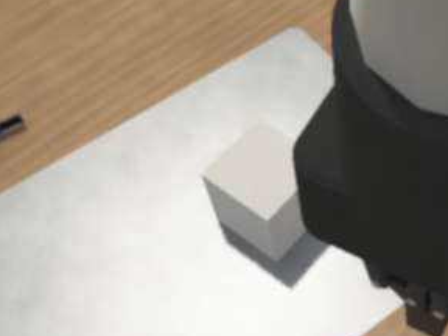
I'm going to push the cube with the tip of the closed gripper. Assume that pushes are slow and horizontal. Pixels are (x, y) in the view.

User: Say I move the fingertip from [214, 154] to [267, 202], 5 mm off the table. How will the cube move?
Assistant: It slides along with almost no turn.
